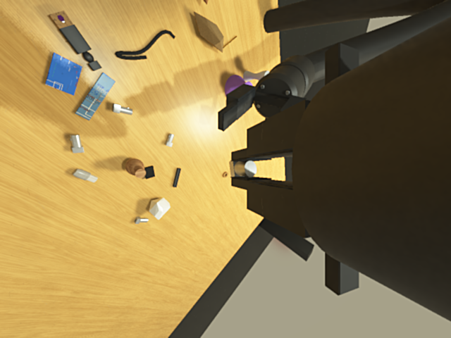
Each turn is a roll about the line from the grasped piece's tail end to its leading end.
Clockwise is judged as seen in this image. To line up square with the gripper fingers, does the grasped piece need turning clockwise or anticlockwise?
clockwise
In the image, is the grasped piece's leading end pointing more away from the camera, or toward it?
away
